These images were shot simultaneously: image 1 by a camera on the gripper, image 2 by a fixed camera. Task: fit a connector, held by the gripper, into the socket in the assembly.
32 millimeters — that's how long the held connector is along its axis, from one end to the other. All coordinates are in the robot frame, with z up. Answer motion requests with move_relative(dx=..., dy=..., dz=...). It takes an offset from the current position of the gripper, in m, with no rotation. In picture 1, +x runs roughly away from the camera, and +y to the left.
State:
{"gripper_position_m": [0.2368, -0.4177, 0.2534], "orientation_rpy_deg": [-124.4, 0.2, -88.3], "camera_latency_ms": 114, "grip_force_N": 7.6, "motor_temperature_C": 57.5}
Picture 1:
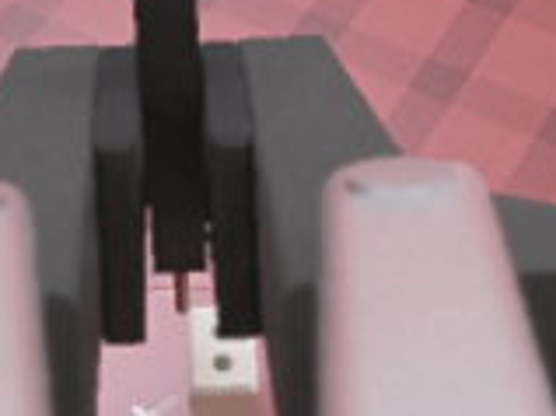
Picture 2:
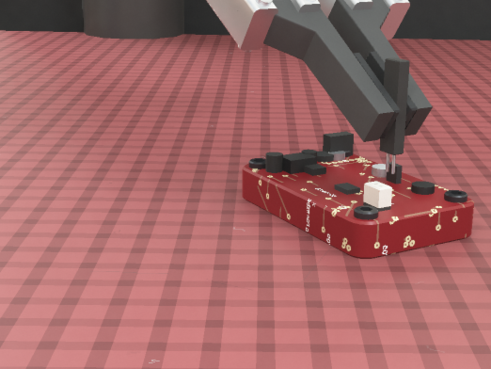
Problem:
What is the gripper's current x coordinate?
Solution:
0.2368 m
